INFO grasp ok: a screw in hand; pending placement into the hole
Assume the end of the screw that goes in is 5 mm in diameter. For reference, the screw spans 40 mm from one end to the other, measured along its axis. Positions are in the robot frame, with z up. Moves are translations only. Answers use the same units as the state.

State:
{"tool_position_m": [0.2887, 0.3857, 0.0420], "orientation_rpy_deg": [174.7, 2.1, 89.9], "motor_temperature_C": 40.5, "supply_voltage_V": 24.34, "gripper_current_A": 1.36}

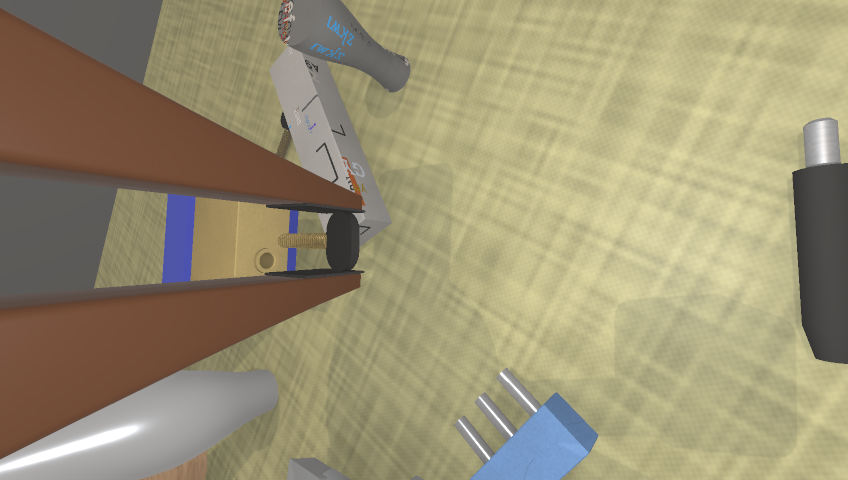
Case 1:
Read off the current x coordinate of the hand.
0.2887
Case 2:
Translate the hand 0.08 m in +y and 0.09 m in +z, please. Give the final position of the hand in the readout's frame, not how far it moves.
[0.2887, 0.4657, 0.1320]
